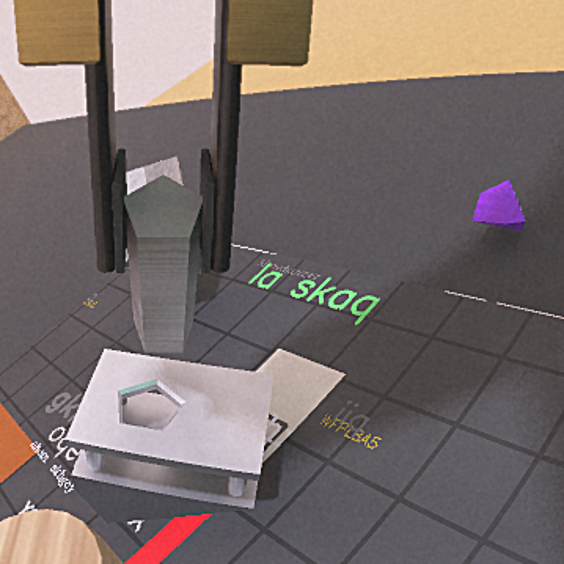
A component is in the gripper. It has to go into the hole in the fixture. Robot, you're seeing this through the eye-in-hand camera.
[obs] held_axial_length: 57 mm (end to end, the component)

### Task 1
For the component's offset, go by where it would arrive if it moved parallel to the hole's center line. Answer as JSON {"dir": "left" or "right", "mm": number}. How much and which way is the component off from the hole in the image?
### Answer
{"dir": "right", "mm": 4.5}
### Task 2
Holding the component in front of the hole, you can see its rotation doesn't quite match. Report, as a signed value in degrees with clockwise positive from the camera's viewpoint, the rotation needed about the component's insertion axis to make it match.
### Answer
+13 degrees
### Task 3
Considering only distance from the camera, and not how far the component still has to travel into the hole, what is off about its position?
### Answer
It is too far from the camera
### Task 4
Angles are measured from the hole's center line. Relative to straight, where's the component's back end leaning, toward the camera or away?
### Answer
It's leaning toward the camera.
